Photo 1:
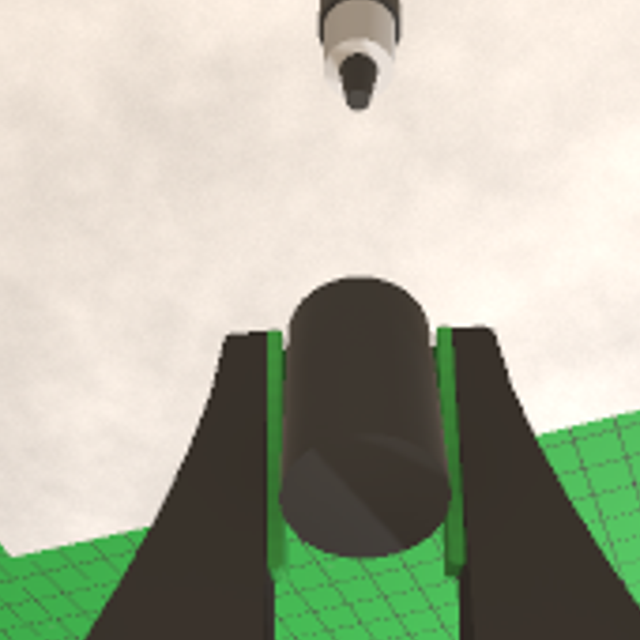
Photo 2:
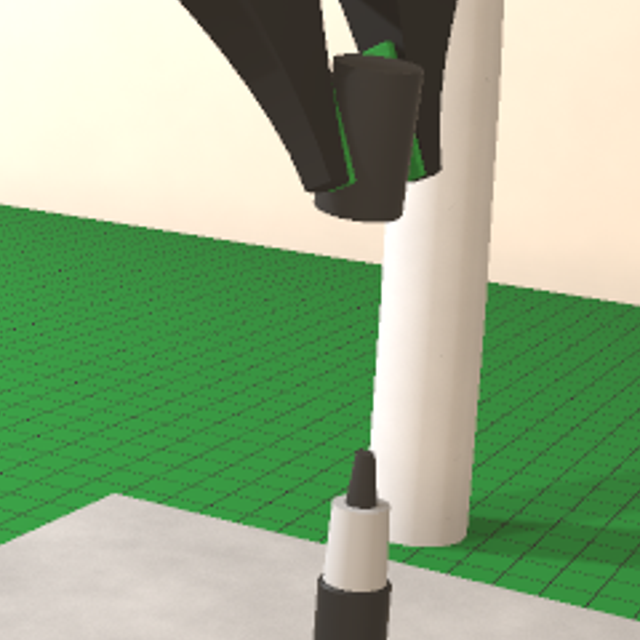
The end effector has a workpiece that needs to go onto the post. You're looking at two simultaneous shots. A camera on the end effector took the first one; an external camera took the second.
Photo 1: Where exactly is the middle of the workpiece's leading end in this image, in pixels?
(358, 335)

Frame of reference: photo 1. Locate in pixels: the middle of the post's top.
(358, 100)

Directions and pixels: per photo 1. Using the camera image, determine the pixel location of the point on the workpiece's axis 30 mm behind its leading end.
(365, 495)

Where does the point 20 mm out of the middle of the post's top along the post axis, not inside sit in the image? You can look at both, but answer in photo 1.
(356, 165)

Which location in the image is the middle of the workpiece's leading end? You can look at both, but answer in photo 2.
(357, 210)

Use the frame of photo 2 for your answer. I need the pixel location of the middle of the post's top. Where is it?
(365, 452)

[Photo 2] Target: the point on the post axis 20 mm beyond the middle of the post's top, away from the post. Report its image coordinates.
(373, 357)

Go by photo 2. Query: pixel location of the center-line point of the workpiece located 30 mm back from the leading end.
(378, 66)

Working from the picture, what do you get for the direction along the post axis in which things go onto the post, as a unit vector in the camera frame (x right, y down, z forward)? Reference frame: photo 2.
[-0.08, 0.99, 0.13]

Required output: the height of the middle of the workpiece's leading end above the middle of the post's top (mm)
49 mm

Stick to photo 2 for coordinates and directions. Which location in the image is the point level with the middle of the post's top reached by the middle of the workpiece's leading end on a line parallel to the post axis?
(338, 443)

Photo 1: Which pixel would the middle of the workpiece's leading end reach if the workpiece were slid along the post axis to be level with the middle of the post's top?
(361, 139)

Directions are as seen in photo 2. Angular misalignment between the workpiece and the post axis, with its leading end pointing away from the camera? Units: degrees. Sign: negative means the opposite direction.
6.2

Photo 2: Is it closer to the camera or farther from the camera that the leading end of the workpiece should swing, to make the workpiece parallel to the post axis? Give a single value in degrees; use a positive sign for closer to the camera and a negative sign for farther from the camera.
6.2

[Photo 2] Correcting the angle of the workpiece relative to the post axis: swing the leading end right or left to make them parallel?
right

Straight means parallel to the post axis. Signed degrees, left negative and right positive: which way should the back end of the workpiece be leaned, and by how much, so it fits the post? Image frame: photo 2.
-3.4°

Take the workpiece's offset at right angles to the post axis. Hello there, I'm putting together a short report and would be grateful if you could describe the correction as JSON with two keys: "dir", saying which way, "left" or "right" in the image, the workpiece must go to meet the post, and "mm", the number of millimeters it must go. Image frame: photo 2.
{"dir": "right", "mm": 6}

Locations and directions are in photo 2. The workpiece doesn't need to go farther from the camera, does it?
No, it doesn't.

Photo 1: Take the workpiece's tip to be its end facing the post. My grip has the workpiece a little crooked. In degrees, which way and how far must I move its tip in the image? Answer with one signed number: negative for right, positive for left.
-1.9°

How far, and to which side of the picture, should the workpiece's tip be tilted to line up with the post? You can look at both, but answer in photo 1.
1.9° to the right
